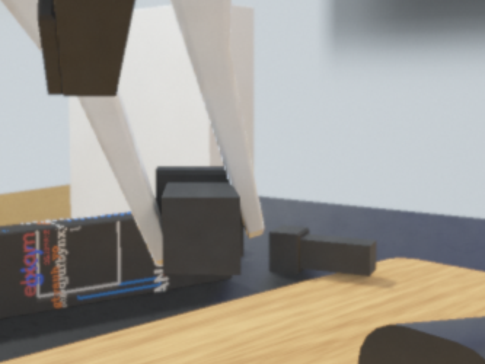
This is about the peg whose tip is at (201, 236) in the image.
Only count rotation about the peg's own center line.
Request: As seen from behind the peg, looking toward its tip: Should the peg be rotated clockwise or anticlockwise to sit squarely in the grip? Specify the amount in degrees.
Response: 17.6° clockwise

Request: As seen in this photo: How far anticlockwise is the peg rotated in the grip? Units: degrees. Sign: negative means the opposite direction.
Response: -17.6
